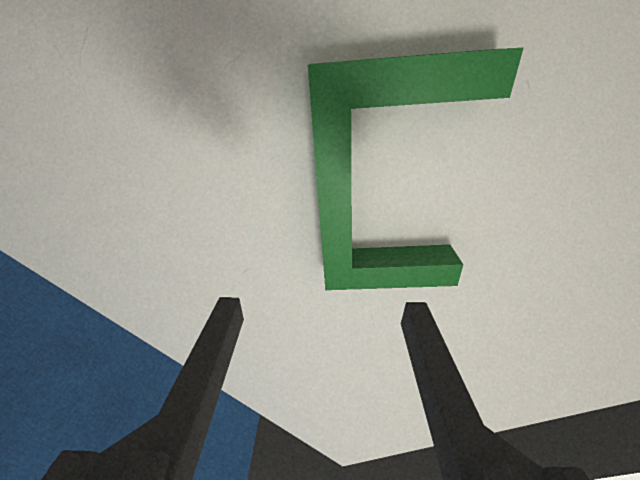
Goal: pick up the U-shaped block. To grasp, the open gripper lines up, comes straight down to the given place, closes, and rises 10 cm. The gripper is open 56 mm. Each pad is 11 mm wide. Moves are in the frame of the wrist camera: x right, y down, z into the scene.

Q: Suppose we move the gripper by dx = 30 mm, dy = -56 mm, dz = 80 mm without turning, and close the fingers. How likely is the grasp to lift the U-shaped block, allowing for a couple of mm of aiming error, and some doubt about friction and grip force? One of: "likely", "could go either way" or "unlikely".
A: unlikely

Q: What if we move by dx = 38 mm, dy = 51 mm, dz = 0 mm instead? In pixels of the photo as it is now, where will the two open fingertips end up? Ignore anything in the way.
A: (350, 454) and (512, 459)

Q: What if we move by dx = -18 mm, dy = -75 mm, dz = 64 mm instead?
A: (241, 151) and (337, 153)

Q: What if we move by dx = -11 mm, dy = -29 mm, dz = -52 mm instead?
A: (85, 208) and (432, 216)

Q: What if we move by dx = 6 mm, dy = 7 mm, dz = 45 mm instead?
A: (279, 301) and (388, 304)

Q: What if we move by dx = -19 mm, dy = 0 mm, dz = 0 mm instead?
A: (187, 309) and (348, 313)

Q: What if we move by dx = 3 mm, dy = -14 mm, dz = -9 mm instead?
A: (244, 271) and (422, 275)

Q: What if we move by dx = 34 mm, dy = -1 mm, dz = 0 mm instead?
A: (338, 305) and (500, 309)
